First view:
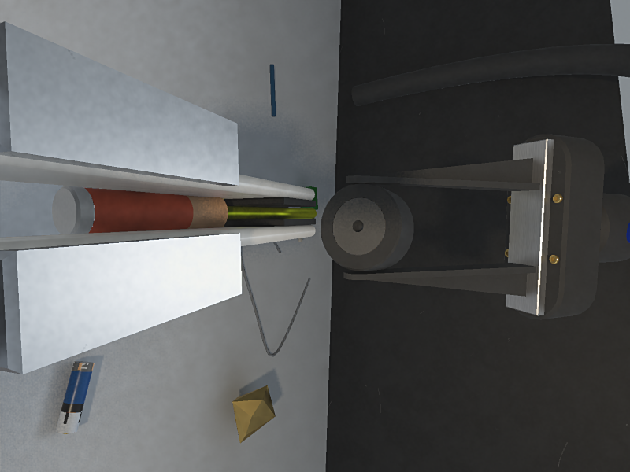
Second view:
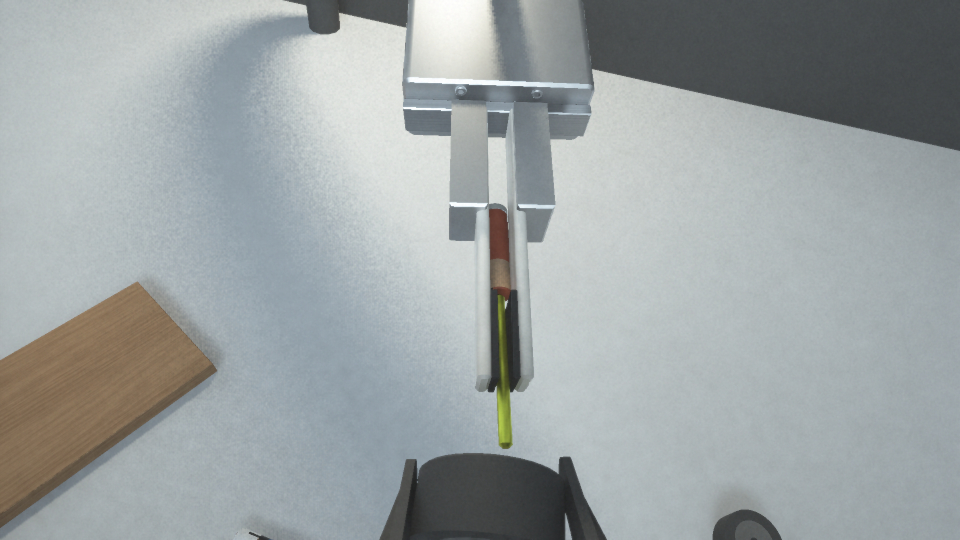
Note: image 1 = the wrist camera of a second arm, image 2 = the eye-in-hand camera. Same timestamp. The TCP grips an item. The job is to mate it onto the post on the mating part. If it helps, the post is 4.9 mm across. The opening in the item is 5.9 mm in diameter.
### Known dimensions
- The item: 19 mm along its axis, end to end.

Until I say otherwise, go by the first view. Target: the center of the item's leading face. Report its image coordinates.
[357, 226]
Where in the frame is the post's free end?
[313, 213]
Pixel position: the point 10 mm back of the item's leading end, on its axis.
[366, 227]
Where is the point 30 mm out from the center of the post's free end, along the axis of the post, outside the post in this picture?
[342, 213]
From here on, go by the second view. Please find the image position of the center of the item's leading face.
[491, 477]
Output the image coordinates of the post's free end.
[505, 447]
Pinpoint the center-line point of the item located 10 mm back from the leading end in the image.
[488, 513]
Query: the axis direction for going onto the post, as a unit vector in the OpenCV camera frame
[-0.02, -0.79, 0.61]
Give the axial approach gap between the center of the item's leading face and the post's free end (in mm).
14.2
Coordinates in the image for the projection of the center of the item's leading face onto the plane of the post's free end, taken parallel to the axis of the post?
[490, 430]
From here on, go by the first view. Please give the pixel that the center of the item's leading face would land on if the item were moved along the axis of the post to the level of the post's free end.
[344, 226]
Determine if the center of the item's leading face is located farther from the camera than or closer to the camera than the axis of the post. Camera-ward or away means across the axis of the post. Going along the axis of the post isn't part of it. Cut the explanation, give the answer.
closer
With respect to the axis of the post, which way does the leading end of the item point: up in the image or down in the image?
up
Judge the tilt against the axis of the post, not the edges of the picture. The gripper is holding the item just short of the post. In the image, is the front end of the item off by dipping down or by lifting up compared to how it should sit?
up
